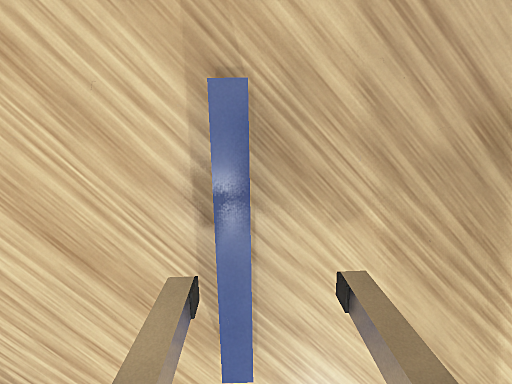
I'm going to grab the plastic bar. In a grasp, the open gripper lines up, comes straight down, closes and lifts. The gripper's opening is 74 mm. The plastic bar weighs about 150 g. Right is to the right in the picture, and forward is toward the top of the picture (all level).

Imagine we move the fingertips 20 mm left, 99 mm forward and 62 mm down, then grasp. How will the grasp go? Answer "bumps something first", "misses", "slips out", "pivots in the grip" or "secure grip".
secure grip

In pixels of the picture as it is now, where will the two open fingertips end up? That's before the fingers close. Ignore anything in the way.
[178, 104] and [287, 102]

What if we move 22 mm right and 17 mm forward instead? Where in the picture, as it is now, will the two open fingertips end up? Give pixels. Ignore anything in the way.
[238, 257] and [378, 253]

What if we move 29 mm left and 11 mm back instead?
[145, 307] and [281, 302]
